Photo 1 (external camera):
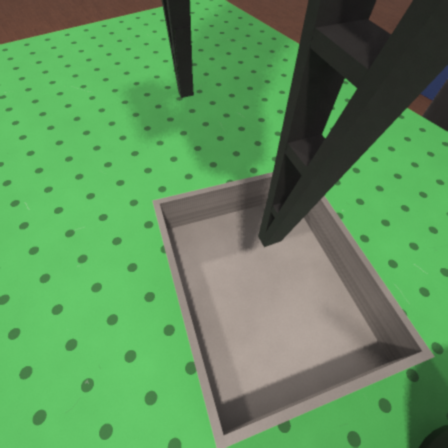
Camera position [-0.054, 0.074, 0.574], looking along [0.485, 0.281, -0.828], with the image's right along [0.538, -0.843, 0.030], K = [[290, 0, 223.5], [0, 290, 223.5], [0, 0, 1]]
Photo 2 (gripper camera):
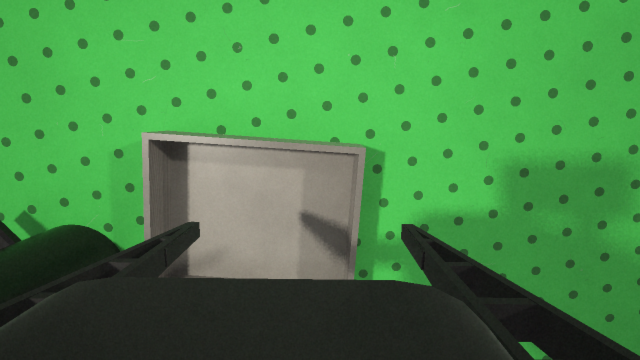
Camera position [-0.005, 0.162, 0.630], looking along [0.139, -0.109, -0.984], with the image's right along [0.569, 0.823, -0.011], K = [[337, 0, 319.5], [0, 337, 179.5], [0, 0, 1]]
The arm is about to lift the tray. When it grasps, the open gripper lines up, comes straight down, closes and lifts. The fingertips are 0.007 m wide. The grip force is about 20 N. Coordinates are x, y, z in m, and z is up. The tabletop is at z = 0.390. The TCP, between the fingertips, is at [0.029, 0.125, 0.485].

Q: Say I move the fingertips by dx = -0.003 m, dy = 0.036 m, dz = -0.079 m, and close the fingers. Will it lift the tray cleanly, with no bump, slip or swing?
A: Yes.

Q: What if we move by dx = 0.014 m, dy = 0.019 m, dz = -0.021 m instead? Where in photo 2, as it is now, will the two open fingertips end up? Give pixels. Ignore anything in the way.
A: [260, 218] and [437, 220]

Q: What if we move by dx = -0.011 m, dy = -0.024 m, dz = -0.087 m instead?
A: [208, 196] and [336, 197]

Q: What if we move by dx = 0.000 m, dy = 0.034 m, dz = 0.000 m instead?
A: [260, 187] and [467, 188]

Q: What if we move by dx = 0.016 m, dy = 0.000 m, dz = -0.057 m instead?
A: [248, 220] and [394, 221]

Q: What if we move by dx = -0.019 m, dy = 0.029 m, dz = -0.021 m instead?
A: [237, 153] and [419, 155]

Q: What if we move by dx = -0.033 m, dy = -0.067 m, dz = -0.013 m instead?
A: [62, 241] and [243, 243]

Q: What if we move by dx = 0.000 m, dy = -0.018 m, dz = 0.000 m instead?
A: [169, 250] and [367, 252]

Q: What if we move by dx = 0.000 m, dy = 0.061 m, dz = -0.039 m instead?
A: [313, 145] and [480, 146]
